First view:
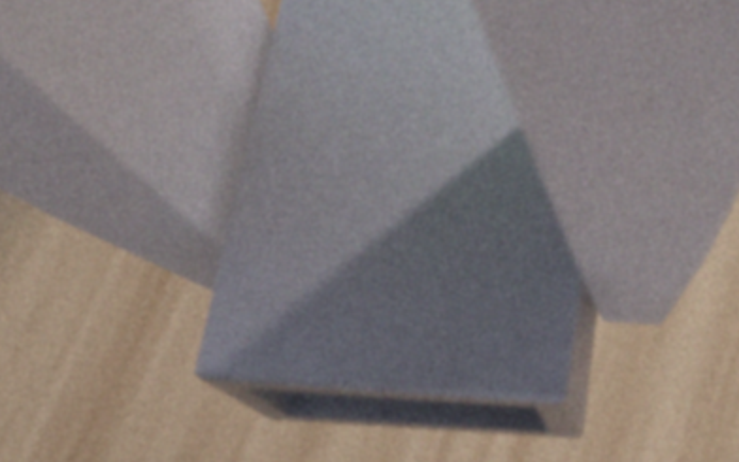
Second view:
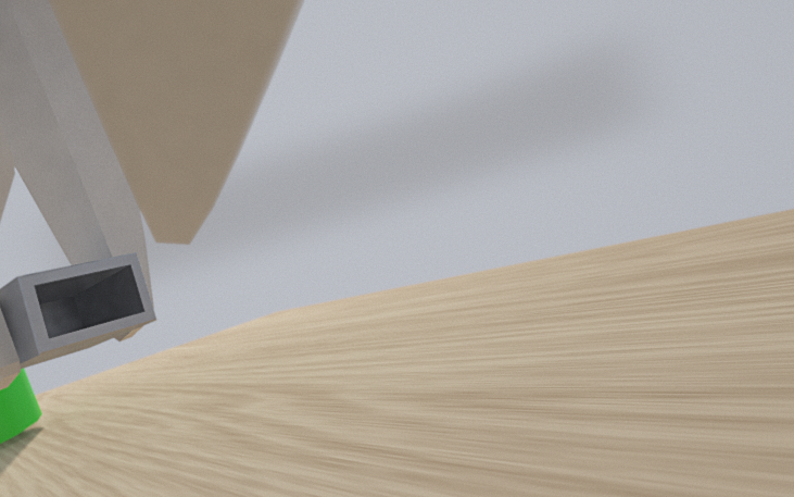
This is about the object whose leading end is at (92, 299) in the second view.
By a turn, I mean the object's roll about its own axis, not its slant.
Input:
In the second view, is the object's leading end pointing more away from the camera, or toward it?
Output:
Toward
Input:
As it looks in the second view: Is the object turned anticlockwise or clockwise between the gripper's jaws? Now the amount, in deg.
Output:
Clockwise, 4°
